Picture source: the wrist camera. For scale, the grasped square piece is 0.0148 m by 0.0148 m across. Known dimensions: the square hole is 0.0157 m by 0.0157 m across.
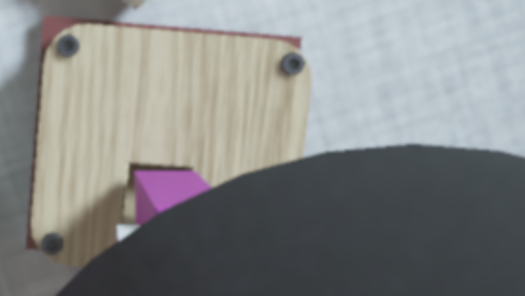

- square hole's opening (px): (157,197)
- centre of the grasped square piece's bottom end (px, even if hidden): (164,200)
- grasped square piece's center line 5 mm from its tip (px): (167,205)
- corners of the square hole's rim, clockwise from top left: (128,163), (191,168), (185,230), (123,225)
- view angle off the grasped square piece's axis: 14.4 degrees
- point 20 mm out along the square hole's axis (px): (167,215)
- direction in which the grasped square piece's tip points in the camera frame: [-0.02, -0.11, 0.99]
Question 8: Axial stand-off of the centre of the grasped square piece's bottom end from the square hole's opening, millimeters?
Hard to tell when looking along the axis: roughly 0 to 17 mm. A side view would help.
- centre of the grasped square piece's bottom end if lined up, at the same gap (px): (158,200)
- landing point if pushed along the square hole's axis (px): (162,197)
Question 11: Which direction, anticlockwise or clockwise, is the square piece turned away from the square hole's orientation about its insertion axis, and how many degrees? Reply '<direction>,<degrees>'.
anticlockwise,4.9
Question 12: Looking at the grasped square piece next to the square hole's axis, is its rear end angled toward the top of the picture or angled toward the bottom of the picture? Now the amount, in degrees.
down, 0.1 degrees
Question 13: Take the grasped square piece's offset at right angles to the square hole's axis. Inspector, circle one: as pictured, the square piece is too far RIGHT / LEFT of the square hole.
Right
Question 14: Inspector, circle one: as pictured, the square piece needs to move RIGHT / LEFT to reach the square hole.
Left
